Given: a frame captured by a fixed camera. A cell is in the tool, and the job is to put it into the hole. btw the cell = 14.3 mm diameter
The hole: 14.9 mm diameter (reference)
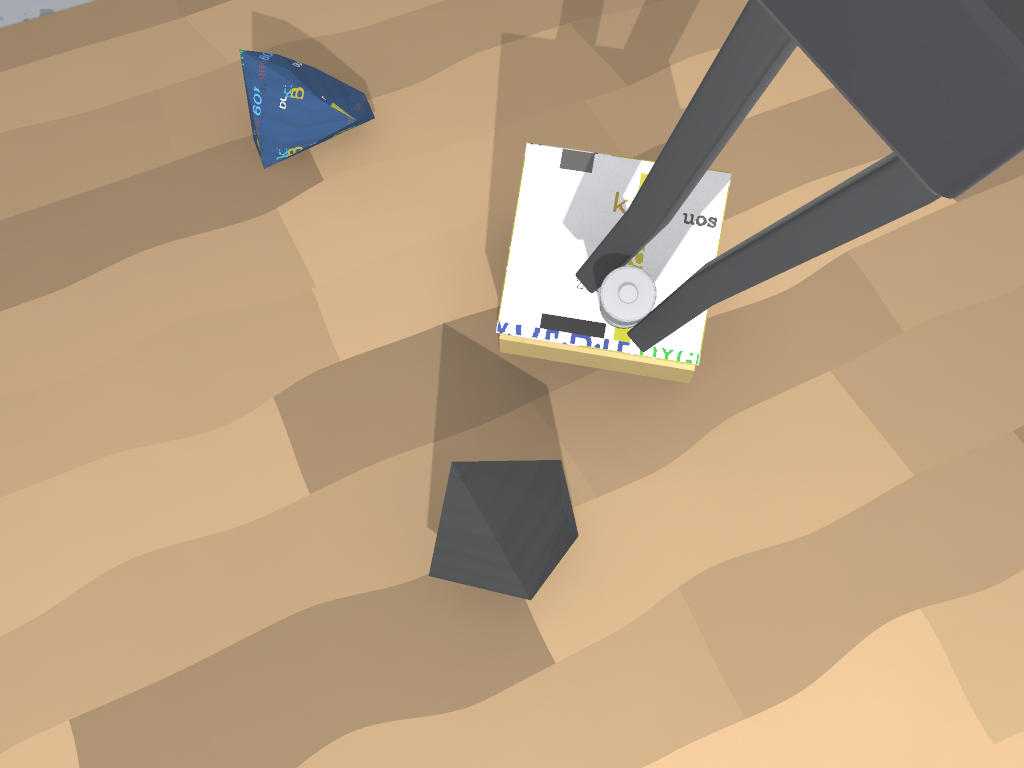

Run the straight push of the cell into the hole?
Yes. It's lined up and straight, so slide it straight in.

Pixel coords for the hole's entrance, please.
(623, 304)

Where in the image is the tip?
(623, 304)

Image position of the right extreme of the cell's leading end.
(647, 304)

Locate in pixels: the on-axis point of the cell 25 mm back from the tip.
(625, 299)

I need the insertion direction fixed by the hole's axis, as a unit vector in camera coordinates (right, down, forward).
[0.09, -0.03, 1.00]

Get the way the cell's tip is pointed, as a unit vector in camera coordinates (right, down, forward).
[0.09, -0.03, 1.00]

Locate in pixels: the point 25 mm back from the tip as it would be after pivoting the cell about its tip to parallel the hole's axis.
(625, 299)

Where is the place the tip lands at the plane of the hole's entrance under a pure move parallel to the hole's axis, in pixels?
(623, 304)

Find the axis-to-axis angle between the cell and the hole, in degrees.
0.0
